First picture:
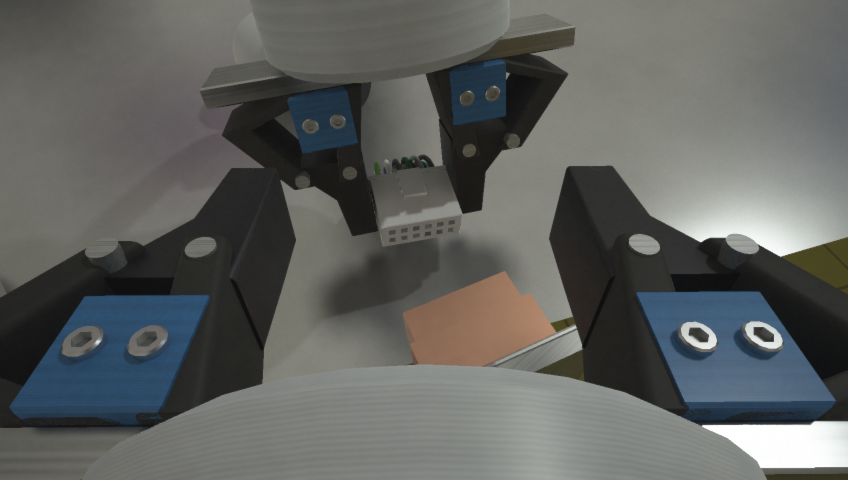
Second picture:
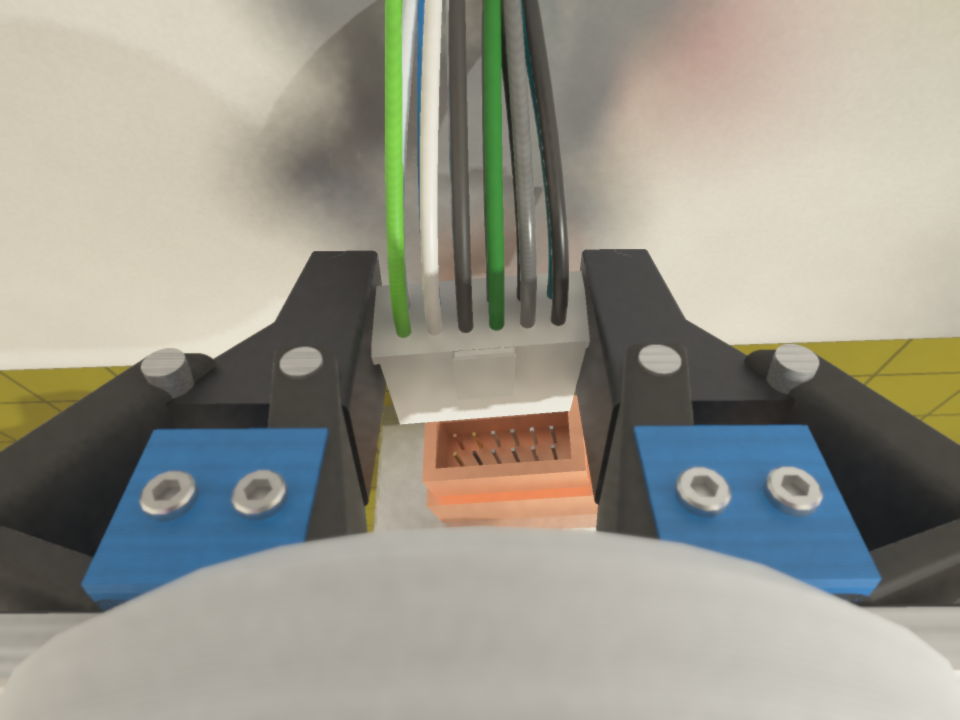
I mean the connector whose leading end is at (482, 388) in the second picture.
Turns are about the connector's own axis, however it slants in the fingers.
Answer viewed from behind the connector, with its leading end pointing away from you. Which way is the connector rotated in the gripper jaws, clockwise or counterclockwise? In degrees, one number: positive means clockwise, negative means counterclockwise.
-4.2
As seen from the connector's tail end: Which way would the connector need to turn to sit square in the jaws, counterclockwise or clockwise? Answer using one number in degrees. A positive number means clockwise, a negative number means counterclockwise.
4.2
